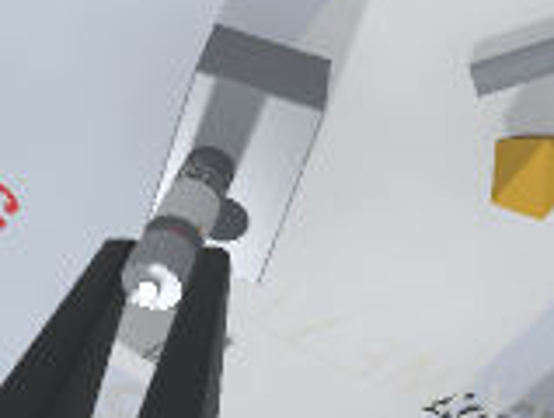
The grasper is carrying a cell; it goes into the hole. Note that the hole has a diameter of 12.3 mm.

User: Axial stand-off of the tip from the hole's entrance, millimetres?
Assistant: 1 mm
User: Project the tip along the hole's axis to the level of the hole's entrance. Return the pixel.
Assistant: x=210, y=165
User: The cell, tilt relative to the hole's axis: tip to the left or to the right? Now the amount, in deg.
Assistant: 4 deg right
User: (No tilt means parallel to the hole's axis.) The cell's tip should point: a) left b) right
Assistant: a
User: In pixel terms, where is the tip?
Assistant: x=210, y=167
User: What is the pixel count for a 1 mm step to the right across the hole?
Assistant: 4.8
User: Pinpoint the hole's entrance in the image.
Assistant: x=219, y=219
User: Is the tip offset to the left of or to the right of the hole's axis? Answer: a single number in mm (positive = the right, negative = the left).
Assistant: -5
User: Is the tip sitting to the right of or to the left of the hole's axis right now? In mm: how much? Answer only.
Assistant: 5 mm left
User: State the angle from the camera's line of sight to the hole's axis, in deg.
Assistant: 35
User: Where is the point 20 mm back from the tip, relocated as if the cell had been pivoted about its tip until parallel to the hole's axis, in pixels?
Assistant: x=193, y=218
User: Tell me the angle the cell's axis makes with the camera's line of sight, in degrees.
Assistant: 32
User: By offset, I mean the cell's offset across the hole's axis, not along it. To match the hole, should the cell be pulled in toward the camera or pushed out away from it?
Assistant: Pushed out
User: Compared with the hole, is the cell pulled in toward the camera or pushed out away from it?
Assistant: Pulled in
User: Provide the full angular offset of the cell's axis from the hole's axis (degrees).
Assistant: 4
